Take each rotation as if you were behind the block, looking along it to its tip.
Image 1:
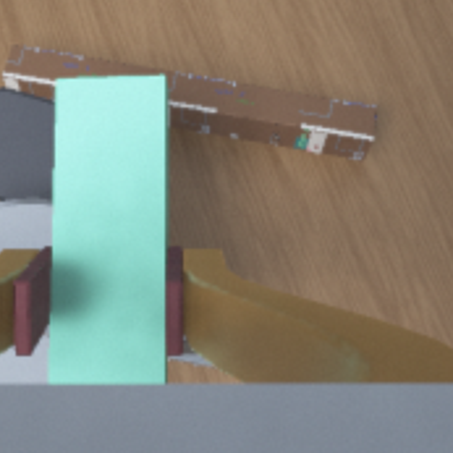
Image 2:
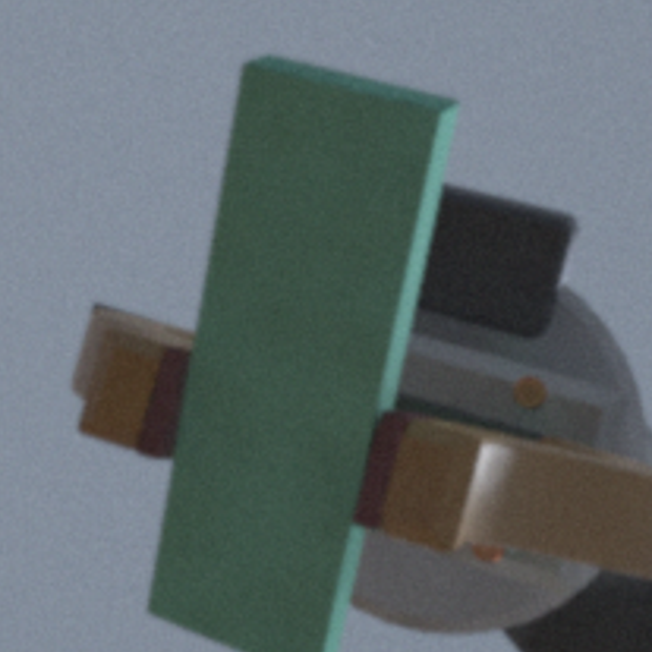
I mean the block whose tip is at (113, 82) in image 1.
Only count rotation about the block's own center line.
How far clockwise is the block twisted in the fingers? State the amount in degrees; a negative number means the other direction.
-5
